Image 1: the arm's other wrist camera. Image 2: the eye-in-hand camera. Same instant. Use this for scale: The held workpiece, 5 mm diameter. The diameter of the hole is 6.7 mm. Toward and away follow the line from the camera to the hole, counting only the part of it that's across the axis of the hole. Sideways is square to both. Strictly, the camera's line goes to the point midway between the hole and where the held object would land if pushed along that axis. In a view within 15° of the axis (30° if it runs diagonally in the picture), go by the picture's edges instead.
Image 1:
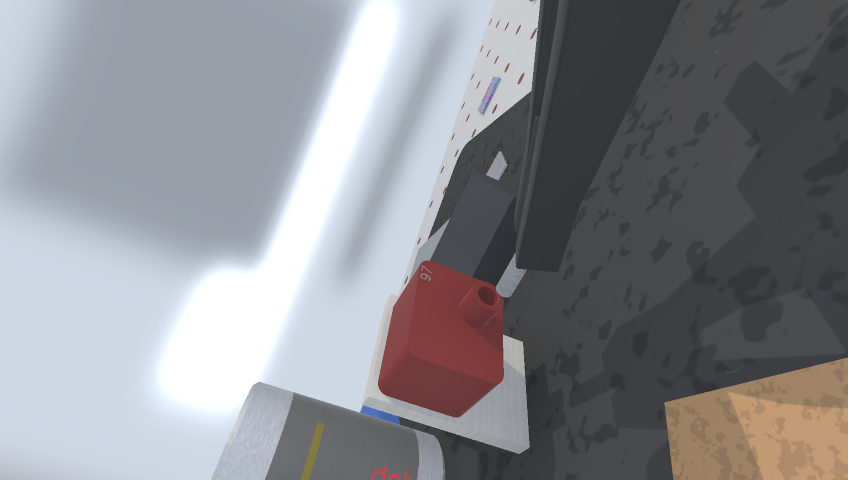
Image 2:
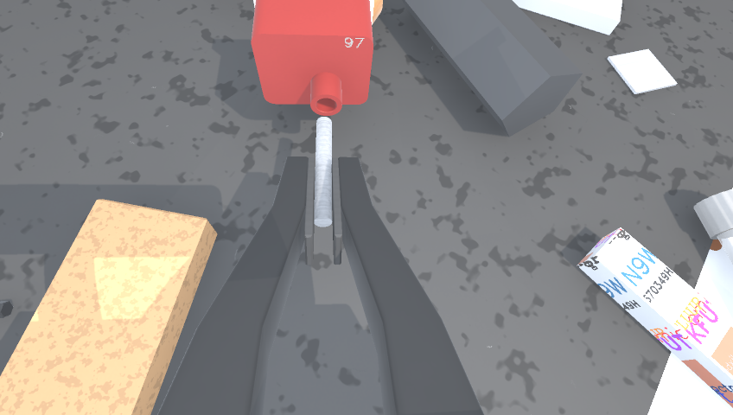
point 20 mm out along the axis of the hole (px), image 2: (326, 156)
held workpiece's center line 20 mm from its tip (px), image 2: (323, 168)
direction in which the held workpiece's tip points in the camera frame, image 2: [-0.05, -0.81, 0.58]

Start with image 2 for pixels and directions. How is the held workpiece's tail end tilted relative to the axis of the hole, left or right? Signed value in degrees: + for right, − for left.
-1
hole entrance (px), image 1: (488, 295)
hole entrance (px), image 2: (326, 105)
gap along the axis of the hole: 5.1 mm
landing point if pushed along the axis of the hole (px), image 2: (324, 110)
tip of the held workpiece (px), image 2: (324, 122)

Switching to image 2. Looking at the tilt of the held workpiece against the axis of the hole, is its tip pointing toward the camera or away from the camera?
away
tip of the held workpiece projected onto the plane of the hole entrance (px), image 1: (495, 300)

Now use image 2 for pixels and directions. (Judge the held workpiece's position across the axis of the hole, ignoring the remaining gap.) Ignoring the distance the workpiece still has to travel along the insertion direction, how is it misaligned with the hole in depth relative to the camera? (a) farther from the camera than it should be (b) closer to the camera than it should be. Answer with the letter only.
a

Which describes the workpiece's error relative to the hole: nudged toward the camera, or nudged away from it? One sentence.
It's nudged away from the camera.

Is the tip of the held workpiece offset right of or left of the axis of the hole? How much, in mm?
0.7 mm left

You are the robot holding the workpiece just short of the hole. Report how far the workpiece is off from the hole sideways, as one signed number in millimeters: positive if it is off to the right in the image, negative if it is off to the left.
-0.7 mm
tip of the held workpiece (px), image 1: (504, 290)

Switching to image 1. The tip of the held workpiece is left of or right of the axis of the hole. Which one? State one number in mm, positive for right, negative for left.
2.3

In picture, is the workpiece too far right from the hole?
Yes
